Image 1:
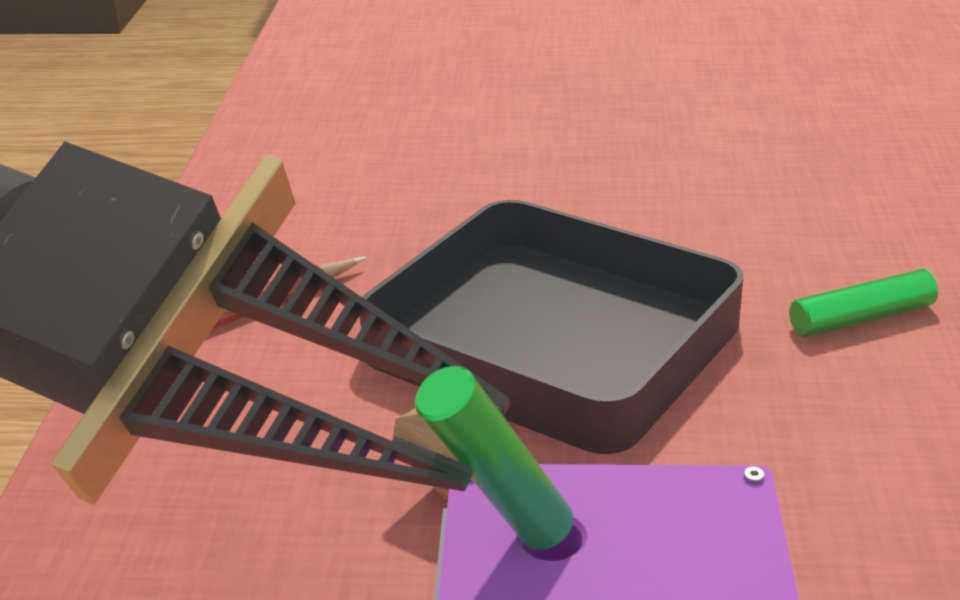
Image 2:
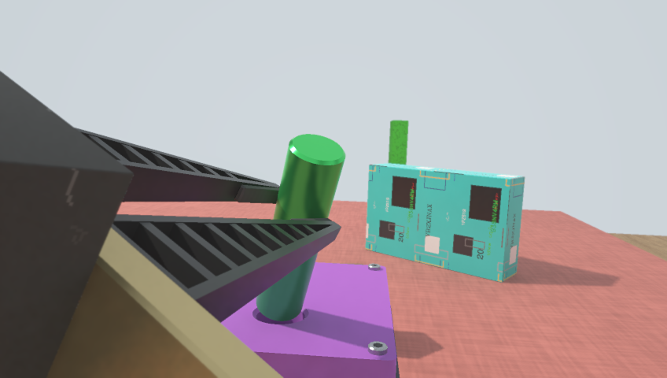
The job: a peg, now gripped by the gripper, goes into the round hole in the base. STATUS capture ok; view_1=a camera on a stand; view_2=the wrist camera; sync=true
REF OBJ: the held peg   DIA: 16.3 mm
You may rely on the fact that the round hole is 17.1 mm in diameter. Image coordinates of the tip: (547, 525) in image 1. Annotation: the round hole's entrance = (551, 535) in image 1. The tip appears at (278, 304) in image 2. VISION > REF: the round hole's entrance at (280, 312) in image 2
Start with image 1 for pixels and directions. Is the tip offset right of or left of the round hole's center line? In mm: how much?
1.2 mm left

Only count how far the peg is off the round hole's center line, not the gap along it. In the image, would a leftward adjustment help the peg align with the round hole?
No

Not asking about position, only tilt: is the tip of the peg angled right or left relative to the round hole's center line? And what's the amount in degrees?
24 deg right

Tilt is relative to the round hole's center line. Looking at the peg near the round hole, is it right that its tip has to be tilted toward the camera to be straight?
Yes

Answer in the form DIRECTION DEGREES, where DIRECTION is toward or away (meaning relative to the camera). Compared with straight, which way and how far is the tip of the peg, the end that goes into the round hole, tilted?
away 14
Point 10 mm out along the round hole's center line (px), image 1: (551, 508)
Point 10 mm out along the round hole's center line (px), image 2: (281, 285)
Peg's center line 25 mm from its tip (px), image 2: (292, 250)
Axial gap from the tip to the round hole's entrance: 3.5 mm
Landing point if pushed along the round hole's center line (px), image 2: (278, 314)
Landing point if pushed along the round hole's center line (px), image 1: (547, 534)
